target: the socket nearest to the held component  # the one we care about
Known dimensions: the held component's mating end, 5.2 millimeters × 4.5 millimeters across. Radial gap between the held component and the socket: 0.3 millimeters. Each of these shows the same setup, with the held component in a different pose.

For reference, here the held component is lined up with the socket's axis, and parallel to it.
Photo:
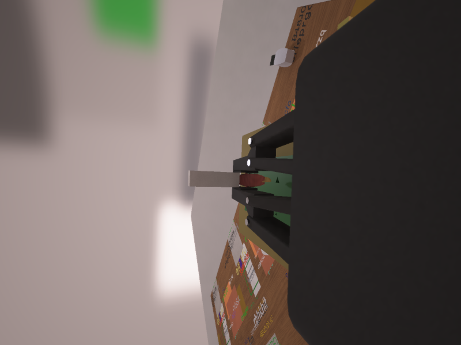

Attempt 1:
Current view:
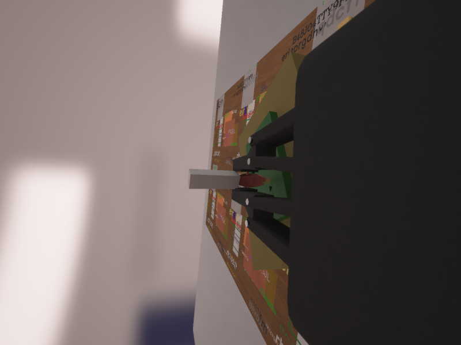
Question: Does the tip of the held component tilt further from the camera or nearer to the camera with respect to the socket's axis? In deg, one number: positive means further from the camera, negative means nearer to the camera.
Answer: 1

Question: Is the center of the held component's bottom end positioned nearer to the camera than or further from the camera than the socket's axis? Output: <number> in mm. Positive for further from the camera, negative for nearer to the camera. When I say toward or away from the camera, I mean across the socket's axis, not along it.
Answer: -1.1

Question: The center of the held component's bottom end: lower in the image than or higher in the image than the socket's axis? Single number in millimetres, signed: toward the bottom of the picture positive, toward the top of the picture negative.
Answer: -6.9

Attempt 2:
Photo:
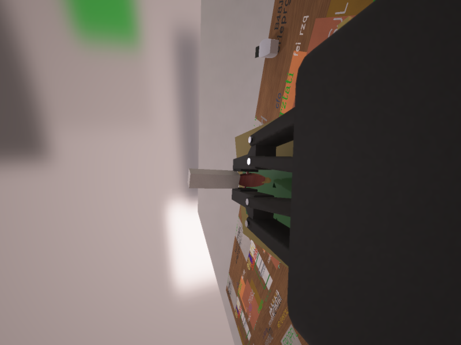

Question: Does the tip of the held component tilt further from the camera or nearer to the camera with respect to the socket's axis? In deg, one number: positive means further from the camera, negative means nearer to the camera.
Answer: 1

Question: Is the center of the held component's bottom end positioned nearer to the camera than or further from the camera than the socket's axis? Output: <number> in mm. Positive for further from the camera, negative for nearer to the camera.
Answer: 2.0

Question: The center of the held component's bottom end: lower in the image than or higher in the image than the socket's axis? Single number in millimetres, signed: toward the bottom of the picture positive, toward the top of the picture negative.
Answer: -5.0

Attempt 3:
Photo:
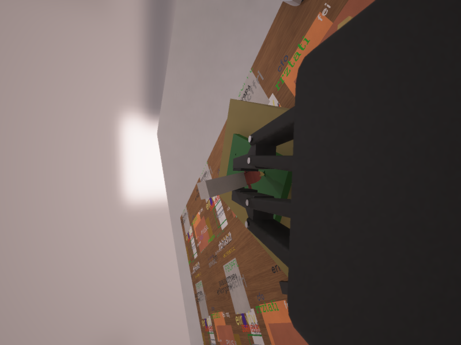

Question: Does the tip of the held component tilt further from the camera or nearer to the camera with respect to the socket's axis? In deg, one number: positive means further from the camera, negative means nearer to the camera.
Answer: 16

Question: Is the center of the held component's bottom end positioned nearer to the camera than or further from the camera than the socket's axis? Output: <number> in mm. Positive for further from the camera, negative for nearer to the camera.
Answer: 0.1

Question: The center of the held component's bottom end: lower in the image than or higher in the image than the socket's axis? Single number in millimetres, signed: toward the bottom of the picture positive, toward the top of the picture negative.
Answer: 0.1

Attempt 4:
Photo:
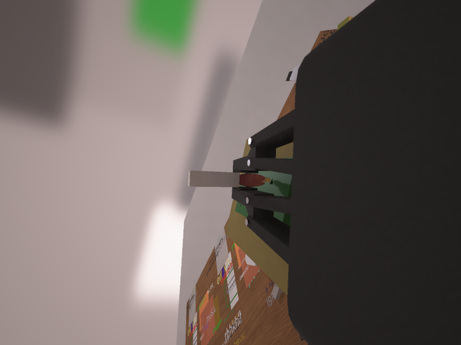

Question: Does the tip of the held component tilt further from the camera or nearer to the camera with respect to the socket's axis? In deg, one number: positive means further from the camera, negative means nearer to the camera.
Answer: 2

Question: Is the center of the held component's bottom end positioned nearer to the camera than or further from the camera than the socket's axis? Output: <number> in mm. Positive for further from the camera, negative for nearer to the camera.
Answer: -0.2

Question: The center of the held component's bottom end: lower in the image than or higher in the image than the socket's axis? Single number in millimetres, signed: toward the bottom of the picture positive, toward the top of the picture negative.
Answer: -1.3

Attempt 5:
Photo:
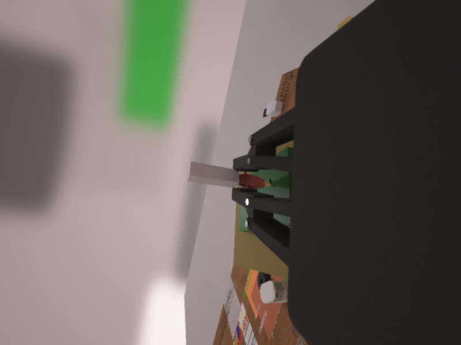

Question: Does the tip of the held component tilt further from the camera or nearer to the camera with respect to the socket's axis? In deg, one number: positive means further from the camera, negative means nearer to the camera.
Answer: 0

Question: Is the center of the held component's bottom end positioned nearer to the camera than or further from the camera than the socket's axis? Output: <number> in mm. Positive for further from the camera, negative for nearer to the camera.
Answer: -2.3

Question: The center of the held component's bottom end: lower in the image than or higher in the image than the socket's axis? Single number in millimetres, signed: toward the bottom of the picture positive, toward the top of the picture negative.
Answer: 2.7

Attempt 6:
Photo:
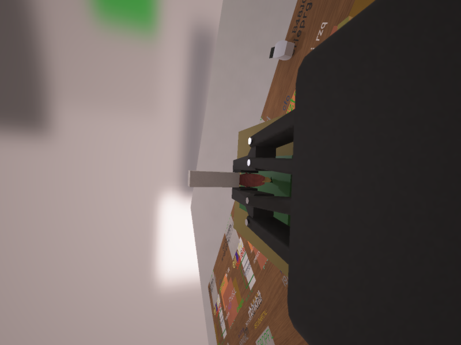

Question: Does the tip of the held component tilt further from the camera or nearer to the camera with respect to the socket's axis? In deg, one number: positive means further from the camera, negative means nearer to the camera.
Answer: 0

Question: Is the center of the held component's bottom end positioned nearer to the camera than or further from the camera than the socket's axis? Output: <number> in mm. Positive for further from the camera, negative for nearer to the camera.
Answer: 0.2

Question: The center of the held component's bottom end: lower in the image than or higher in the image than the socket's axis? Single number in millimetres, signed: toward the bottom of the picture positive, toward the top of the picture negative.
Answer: 0.0

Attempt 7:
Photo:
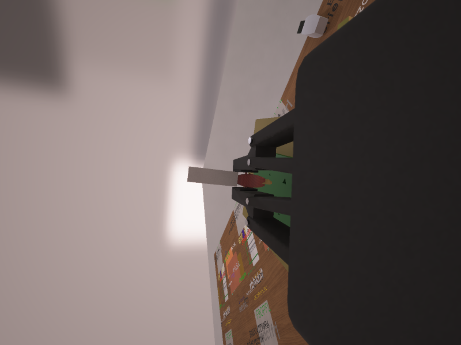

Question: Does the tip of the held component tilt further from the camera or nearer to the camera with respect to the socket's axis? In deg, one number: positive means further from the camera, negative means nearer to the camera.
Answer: -5

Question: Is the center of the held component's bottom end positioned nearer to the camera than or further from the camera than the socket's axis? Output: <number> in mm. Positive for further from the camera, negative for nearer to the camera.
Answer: 1.9

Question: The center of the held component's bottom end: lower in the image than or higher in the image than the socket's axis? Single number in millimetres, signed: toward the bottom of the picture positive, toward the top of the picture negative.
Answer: 2.0
